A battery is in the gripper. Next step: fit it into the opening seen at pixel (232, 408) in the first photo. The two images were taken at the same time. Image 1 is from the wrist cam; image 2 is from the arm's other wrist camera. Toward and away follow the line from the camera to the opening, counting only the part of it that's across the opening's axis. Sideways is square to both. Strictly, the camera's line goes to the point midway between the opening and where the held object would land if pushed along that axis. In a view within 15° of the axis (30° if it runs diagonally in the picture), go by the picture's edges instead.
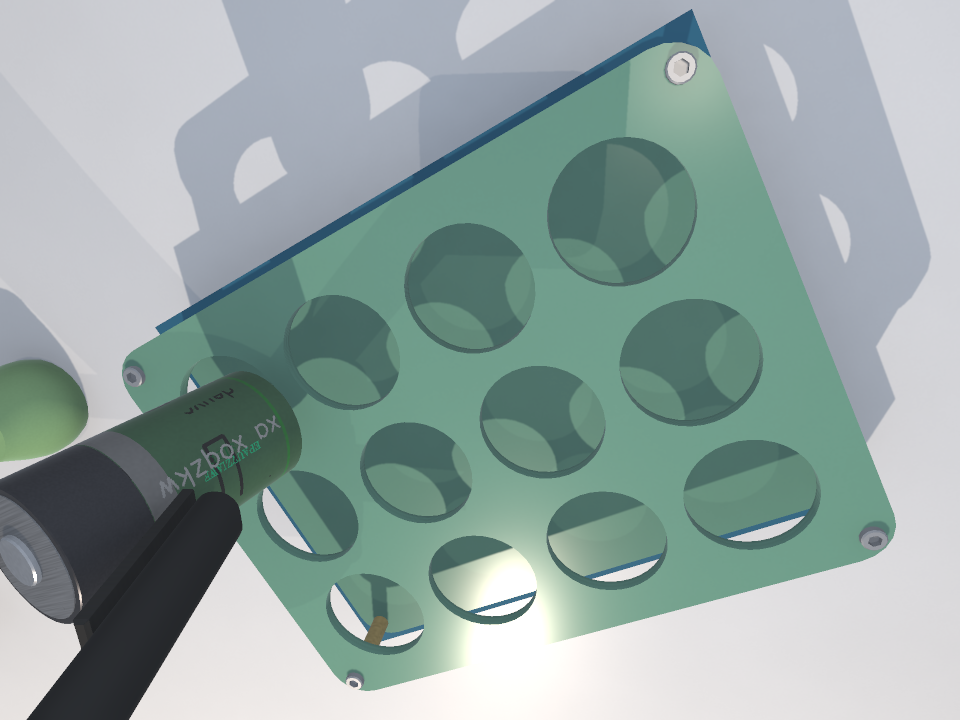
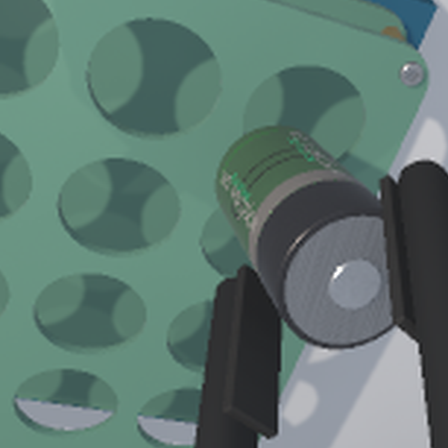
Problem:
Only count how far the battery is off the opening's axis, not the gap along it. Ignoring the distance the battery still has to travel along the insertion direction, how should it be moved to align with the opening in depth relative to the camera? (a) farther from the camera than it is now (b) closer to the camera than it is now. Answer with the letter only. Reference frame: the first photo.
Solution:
a
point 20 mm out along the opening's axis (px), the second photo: (316, 169)
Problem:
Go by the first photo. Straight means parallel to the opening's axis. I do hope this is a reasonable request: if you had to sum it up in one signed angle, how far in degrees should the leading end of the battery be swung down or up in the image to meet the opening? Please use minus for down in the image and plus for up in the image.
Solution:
+9°
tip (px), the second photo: (272, 181)
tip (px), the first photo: (258, 423)
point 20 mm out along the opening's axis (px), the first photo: (180, 448)
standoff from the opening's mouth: 9 mm
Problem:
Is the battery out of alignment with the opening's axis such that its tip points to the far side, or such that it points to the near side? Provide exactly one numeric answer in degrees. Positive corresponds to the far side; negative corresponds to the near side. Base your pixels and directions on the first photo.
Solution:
-13
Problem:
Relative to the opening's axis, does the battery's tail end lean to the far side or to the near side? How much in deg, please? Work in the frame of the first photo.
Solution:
13° to the far side
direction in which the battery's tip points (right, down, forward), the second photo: [-0.32, -0.37, 0.87]
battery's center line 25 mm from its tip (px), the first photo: (162, 478)
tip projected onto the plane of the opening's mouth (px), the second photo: (269, 161)
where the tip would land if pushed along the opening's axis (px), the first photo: (277, 406)
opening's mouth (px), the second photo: (304, 123)
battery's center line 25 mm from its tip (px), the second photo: (307, 224)
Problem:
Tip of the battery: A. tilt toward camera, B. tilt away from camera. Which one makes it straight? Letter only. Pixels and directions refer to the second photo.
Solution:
A
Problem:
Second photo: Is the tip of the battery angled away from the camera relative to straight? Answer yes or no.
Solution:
yes
